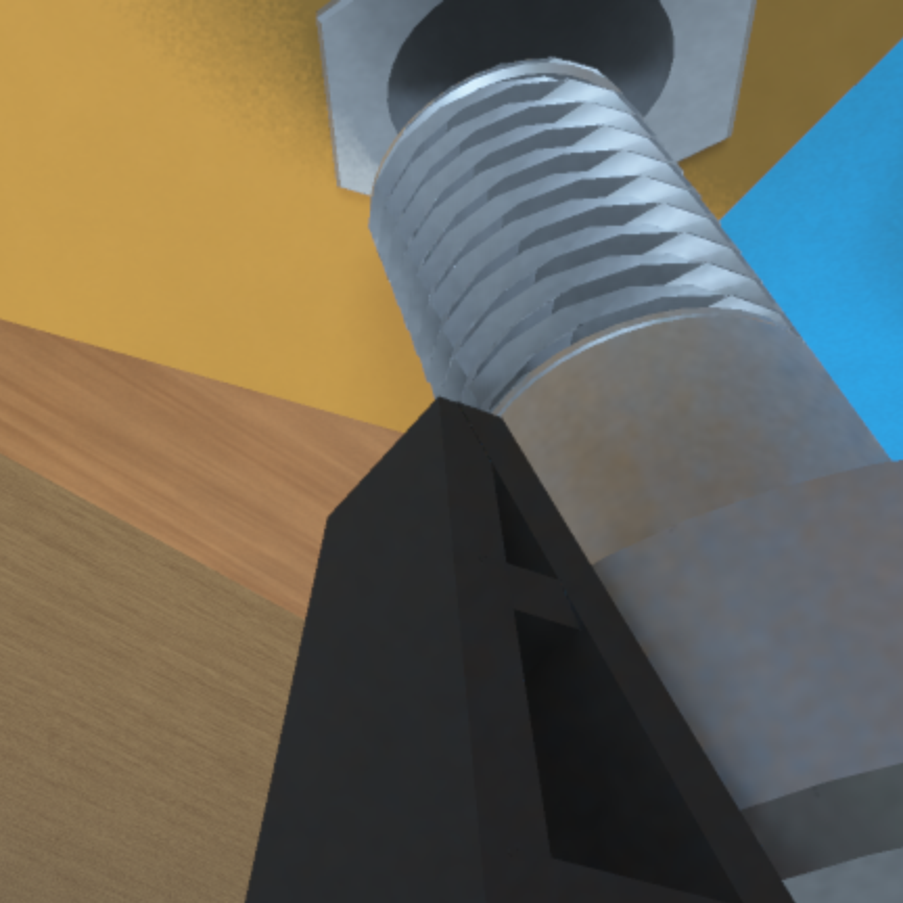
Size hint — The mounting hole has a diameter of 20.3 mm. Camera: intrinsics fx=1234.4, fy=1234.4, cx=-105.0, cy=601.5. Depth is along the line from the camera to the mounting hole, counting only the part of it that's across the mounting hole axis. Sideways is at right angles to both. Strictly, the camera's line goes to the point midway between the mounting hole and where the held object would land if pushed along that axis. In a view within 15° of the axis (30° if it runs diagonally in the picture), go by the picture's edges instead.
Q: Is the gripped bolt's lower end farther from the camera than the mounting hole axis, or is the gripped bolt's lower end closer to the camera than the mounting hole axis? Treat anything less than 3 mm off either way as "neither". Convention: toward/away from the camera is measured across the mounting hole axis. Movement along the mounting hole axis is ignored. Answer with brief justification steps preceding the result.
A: Leading end at (496, 176), mounting hole at (523, 80)
Gap along the axis ≈ 8.3 mm
Pushed straight in, it lands at (498, 105)
Its miss has a component of 21.0 px farther from the camera
Scale that way ≈ 10.37 px/mm
Offset = 21.0 / 10.37 = 2.0 mm
=> neither
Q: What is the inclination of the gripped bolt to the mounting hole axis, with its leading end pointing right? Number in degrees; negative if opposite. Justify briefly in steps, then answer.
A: Leading end at (496, 176)
50 mm back along its center line: (770, 685)
If it were straight, that would be at (483, 759)
The difference has a component of 278.0 px right
At about 20.72 px/mm, that's 278.0 / 20.72 = 13.4 mm
Its back end leans asin(13.4 / 50) = 16° that way, so its leading end points left
=> -16
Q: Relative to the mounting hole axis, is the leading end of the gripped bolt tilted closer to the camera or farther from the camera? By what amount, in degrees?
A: Farther, 8 deg
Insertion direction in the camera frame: [0.24, -0.86, 0.46]
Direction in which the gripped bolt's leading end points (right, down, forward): [0.04, -0.75, 0.66]
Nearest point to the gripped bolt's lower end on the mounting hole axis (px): (523, 152)
